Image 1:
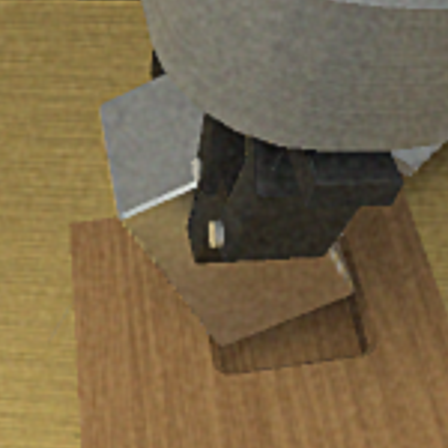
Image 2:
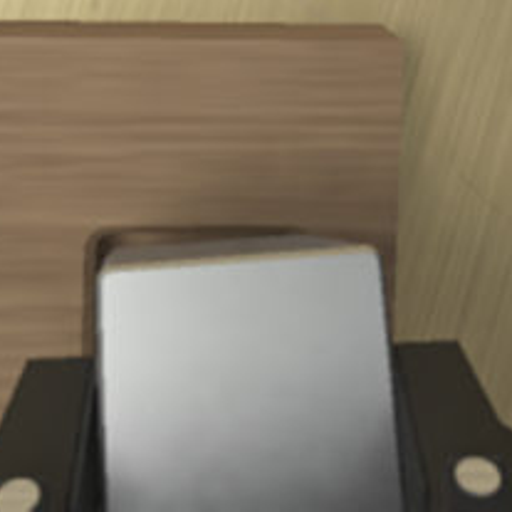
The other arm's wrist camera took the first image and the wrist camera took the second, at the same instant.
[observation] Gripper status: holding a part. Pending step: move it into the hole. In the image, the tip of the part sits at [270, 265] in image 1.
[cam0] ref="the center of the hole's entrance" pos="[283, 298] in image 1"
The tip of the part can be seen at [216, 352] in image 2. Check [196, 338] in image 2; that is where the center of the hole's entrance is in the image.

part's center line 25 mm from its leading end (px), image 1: [233, 207]
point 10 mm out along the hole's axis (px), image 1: [283, 275]
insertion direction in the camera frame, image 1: [0.08, 0.63, 0.77]
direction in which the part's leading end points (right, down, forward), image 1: [0.40, 0.55, 0.73]
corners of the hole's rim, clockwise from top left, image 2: [95, 237], [302, 235], [295, 436], [90, 442]
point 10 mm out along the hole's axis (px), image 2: [199, 365]
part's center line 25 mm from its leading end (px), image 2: [229, 375]
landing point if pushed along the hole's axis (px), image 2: [212, 323]
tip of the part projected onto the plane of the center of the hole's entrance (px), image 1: [271, 291]

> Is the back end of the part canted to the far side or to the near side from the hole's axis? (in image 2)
near side

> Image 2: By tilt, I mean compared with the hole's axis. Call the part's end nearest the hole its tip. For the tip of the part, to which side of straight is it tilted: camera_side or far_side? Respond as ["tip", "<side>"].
["tip", "far_side"]

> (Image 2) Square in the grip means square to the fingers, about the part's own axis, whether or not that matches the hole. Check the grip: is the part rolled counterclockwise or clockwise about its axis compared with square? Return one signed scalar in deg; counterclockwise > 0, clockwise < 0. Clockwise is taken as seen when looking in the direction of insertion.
1.6

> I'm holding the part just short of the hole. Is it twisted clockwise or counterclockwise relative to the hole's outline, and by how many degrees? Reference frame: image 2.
Counterclockwise, 3.6 degrees.

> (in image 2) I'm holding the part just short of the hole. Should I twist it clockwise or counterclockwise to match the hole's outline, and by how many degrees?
Clockwise, 3.6 degrees.

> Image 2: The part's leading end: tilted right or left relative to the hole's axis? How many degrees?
2.9 degrees left

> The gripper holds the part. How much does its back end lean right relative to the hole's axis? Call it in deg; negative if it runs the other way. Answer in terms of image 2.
2.9

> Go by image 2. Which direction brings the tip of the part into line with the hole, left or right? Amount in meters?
0.0031 m left

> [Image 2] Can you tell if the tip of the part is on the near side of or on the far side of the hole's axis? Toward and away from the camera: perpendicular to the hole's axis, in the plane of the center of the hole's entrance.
near side

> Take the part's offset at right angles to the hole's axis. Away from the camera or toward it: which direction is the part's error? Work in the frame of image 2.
Toward the camera.

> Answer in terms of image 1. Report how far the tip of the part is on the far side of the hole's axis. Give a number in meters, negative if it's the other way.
0.0023
